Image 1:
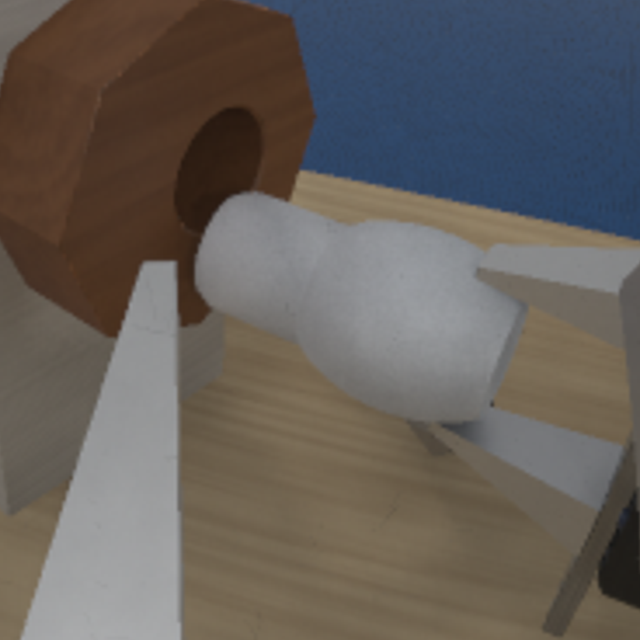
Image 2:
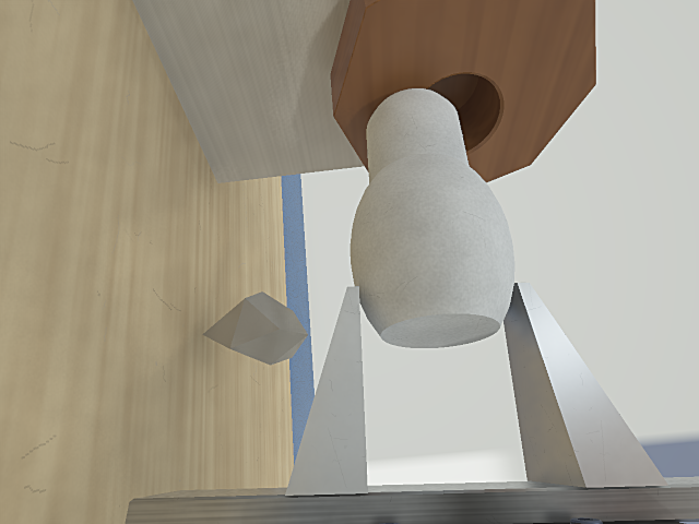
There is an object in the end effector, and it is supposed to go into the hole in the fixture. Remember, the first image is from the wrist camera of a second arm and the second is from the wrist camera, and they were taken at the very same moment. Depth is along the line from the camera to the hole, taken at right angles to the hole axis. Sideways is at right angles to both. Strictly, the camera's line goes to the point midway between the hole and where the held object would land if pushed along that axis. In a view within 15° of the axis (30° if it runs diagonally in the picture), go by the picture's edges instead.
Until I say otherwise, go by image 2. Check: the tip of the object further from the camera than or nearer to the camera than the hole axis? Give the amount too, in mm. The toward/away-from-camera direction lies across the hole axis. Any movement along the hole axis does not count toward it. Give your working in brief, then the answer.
Image 2: leading end at [410, 121], hole at [454, 120]
Image 1: leading end at [223, 245], hole at [223, 172]
Let g be the gap along the axis, d the offset away from image 2's camera, and s the offset to the right in image 2
s ≈ -14.1 mm
In image 2 it looks -6.7 mm out along the axis: 0.59 g + 0.81 d + 0.06 s = -6.7
In image 1 it looks 16.8 mm across the axis (down is positive): -0.84 d - 0.55 s = 16.8
Solving: g = 4.9 mm, d = -10.8 mm
=> nearer, 10.8 mm

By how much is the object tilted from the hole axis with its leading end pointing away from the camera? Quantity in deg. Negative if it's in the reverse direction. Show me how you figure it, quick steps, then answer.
If it were straight, the object would be seen about 34° from end-on
It's seen about 43° from end-on
Its rear end leans 43 - 34 = 9° further from the camera, so its leading end points nearer to the camera
=> -9

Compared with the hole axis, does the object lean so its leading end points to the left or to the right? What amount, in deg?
right, 7 degrees

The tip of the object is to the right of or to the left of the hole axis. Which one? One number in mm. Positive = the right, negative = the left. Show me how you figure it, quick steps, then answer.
Leading end at [410, 121], hole at [454, 120]
Gap along the axis ≈ 5.0 mm
Pushed straight in, it lands at [408, 113]
Its miss has a component of 41.1 px to the left
Scale that way ≈ 2.92 px/mm
Offset = 41.1 / 2.92 = 14.1 mm
=> -14.1

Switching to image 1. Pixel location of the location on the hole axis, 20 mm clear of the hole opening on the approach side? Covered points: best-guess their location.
[286, 200]

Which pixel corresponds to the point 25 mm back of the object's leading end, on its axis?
[311, 280]

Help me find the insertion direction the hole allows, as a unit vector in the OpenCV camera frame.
[-0.73, -0.35, 0.58]

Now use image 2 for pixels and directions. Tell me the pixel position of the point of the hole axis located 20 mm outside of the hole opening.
[468, 153]

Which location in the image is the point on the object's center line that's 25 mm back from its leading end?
[418, 177]

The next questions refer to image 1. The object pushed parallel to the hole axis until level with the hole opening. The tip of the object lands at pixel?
[208, 237]

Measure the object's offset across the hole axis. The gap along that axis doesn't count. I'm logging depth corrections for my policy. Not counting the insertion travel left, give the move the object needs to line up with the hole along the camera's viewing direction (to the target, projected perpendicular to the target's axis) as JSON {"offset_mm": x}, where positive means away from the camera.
{"offset_mm": -6.5}
